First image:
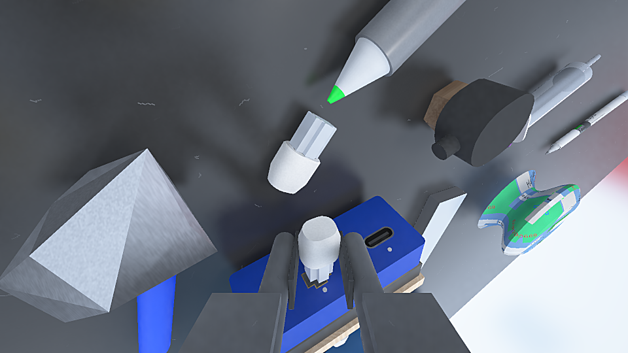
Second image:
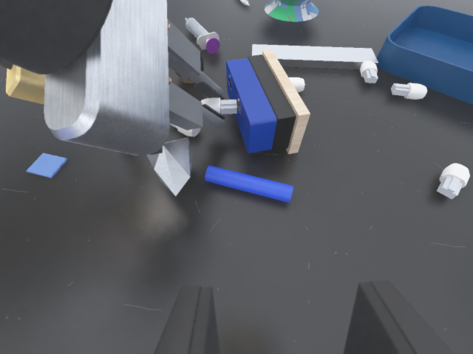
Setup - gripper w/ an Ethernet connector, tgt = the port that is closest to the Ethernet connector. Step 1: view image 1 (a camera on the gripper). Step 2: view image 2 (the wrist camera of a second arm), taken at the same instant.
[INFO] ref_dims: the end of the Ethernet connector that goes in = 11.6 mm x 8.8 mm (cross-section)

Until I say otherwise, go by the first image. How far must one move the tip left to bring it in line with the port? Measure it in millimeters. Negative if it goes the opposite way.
1.6
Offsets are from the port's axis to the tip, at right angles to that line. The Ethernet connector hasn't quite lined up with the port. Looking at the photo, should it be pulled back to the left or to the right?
It should be pulled back to the left.
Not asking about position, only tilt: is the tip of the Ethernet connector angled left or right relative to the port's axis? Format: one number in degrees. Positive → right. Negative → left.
-9.5
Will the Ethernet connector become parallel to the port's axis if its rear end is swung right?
No
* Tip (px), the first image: [318, 271]
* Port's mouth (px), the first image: [316, 274]
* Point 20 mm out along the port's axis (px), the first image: [309, 253]
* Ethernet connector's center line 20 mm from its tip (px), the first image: [319, 246]
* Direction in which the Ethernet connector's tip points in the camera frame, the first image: [0.00, 0.77, 0.64]
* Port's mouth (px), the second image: [238, 107]
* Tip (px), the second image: [236, 106]
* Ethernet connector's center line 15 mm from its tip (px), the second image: [220, 107]
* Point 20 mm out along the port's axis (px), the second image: [217, 110]
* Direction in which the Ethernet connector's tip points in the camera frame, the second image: [1.00, -0.05, 0.04]
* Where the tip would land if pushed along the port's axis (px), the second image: [238, 106]
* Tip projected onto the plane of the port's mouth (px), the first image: [319, 272]
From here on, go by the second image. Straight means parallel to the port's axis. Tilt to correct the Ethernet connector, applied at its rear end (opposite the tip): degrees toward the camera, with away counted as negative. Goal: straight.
7.3°
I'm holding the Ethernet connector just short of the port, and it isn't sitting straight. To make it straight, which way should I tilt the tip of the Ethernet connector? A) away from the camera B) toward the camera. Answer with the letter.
A
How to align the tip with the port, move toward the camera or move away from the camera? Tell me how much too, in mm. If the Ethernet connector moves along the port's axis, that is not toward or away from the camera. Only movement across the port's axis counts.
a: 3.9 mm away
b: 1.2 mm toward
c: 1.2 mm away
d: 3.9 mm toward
b
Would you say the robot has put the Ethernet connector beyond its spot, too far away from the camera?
Yes
